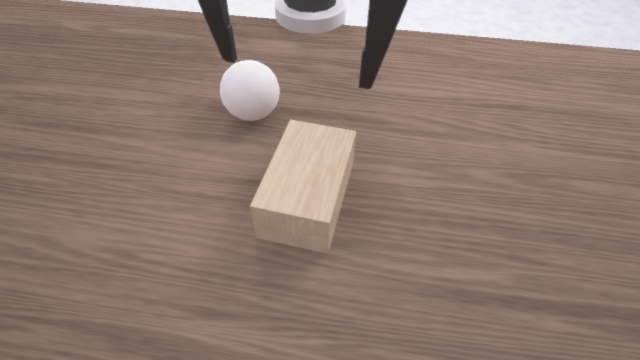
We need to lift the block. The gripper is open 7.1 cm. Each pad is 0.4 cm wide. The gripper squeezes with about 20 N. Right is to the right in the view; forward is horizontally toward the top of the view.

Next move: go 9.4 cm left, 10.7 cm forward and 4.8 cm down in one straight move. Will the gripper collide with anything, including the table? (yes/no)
no
